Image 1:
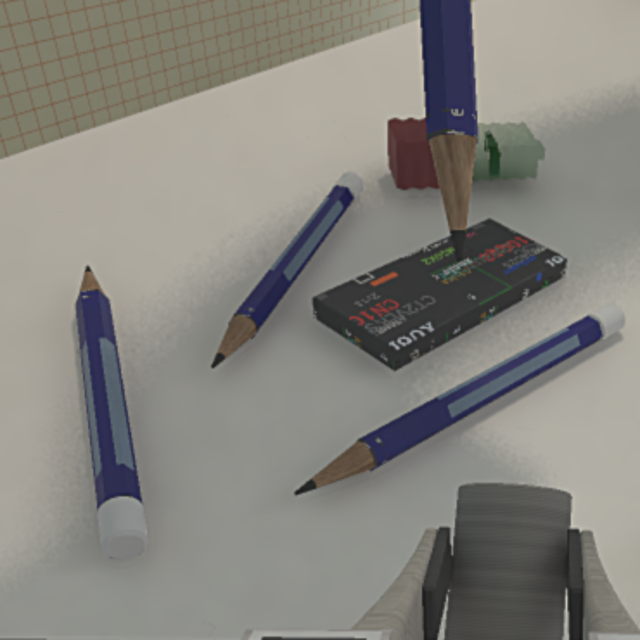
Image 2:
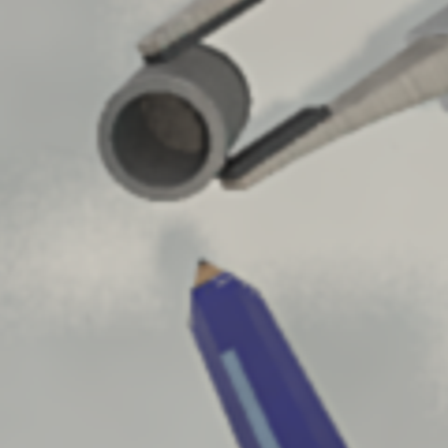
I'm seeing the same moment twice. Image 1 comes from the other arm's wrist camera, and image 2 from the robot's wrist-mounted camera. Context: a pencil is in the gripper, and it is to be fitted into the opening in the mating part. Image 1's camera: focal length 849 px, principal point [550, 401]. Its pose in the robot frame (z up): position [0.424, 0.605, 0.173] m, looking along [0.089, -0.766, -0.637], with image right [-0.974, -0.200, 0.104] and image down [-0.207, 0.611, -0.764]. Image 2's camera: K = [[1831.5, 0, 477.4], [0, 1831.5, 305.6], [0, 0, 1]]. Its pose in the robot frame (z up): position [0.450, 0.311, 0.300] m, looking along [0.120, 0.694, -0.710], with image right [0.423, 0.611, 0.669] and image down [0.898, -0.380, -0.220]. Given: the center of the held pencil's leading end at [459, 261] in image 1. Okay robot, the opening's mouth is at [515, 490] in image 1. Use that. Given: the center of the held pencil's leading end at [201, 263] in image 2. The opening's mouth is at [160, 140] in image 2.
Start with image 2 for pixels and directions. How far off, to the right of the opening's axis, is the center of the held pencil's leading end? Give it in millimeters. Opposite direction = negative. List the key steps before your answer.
Leading end at [201, 263], opening at [160, 140]
Gap along the axis ≈ 41.4 mm
Pushed straight in, it lands at [239, 192]
Its miss has a component of 76.5 px to the right
Scale that way ≈ 6.13 px/mm
Offset = 76.5 / 6.13 = 12.5 mm
Final answer: 12.5
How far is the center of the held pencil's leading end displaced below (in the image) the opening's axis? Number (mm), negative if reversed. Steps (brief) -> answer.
Leading end at [201, 263], opening at [160, 140]
Gap along the axis ≈ 41.4 mm
Pushed straight in, it lands at [239, 192]
Its miss has a component of 51.9 px toward the bottom of the picture
Scale that way ≈ 6.0 px/mm
Offset = 51.9 / 6.0 = 8.6 mm
Final answer: 8.6
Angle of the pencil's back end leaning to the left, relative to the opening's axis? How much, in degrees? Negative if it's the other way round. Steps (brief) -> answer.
Leading end at [201, 263]
50 mm back along its center line: [256, 374]
If it were straight, that would be at [137, 383]
The difference has a component of 116.7 px to the right
At about 8.57 px/mm, that's 116.7 / 8.57 = 13.6 mm
Its back end leans asin(13.6 / 50) = 16° that way, so its leading end points to the left
Final answer: -16
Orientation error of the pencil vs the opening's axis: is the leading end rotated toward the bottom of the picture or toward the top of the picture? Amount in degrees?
1 degree down
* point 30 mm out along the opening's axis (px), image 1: [527, 335]
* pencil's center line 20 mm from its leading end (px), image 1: [453, 154]
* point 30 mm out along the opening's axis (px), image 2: [125, 184]
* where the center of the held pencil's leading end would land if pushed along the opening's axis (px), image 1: [437, 480]
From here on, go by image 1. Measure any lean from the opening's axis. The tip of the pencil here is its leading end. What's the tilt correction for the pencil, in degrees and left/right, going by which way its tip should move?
8° left
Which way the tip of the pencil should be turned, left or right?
It should be turned to the left.
